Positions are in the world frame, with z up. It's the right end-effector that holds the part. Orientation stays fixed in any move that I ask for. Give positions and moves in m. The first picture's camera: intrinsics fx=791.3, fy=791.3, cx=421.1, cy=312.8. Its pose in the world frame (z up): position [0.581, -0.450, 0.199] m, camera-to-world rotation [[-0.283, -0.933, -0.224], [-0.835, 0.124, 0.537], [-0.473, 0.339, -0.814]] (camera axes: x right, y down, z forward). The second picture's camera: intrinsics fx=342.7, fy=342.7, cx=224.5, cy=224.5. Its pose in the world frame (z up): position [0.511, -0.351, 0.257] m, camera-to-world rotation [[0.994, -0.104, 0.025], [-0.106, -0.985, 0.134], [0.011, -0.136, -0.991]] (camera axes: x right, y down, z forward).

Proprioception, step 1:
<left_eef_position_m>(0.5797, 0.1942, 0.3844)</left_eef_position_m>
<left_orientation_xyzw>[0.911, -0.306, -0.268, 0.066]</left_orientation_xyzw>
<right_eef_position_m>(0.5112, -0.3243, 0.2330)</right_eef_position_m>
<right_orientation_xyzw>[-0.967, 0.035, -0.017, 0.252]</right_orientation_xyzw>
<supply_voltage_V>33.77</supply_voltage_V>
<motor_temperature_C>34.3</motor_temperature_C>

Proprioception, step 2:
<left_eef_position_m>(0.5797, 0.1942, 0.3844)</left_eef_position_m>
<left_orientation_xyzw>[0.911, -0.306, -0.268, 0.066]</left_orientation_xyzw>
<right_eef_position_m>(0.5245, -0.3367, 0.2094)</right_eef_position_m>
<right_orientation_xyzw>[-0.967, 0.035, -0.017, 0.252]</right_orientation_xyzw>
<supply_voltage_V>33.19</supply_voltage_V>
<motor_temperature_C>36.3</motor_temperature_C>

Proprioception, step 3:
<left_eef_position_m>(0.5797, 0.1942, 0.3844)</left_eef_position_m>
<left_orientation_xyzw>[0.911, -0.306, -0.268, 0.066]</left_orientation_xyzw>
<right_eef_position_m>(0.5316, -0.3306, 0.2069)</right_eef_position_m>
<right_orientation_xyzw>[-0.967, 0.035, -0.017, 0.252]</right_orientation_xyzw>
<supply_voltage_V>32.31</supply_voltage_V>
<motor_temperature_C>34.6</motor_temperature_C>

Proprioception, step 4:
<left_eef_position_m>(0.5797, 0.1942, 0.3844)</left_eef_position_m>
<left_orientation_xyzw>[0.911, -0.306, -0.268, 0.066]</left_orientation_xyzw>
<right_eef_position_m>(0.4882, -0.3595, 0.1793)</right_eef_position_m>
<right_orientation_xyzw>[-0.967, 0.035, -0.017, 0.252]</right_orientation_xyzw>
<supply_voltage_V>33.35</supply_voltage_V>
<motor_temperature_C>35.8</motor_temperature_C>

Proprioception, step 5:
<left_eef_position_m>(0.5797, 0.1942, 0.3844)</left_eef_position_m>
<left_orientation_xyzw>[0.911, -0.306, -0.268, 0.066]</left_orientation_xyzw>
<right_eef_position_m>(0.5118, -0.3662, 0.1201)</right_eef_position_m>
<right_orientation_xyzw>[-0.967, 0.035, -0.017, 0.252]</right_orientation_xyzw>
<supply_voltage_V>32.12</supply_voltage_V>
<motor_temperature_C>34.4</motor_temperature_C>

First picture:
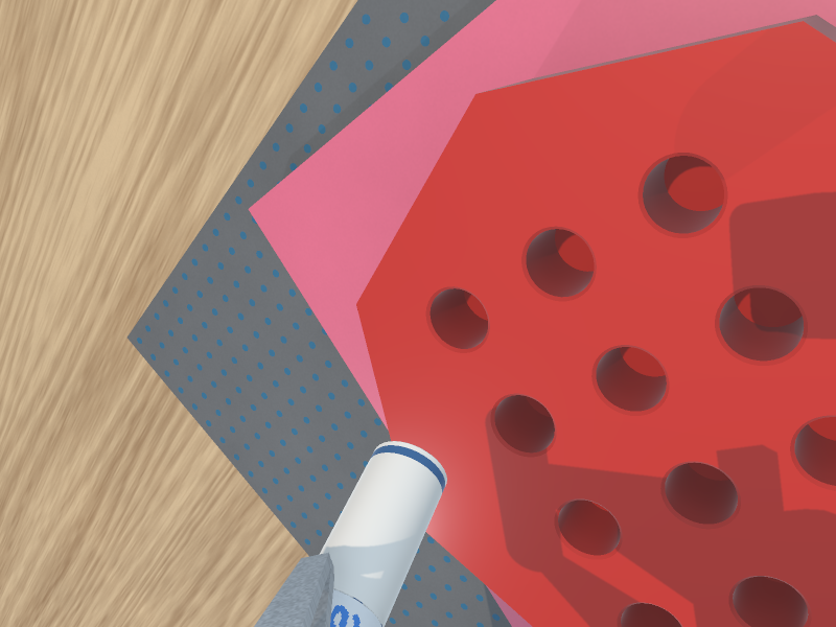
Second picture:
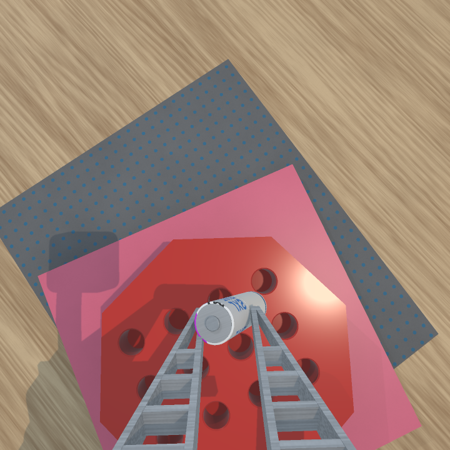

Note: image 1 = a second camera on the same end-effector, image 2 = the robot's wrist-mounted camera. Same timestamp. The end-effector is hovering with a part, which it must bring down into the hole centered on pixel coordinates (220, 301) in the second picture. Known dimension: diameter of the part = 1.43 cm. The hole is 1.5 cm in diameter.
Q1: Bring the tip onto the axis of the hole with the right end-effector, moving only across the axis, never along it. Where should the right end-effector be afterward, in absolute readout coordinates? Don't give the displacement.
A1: (0.4970, -0.3659, 0.1201)
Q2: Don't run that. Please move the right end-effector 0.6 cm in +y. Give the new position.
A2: (0.5118, -0.3602, 0.1201)
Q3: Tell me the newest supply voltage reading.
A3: 32.12 V
